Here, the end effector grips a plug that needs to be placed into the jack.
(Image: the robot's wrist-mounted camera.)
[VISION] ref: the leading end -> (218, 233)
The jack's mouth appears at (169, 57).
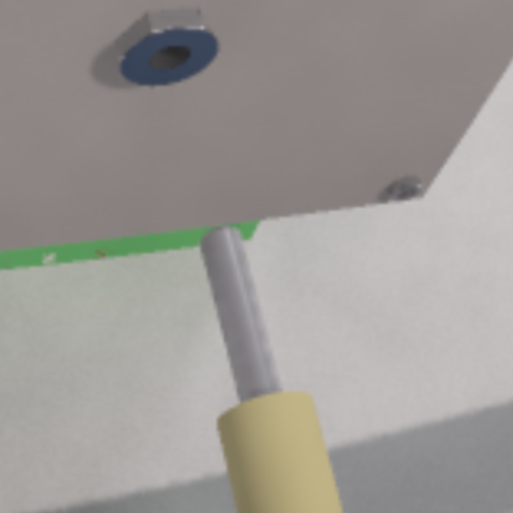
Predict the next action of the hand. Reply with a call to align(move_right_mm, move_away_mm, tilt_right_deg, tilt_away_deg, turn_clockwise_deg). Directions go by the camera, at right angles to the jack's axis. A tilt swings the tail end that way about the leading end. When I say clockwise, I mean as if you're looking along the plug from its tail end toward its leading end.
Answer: align(0.0, 0.0, 0, 0, 0)
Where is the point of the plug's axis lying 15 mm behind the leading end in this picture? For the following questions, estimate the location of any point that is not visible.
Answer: (256, 380)
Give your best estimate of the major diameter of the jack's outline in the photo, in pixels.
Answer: 43
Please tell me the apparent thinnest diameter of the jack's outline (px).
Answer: 22
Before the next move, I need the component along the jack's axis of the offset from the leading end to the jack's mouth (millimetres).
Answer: 19.9
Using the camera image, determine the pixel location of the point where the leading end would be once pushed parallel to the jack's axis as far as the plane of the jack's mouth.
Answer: (169, 57)
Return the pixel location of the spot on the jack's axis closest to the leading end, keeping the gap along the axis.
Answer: (218, 233)
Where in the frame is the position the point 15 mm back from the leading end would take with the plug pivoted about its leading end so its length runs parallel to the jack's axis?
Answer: (256, 380)
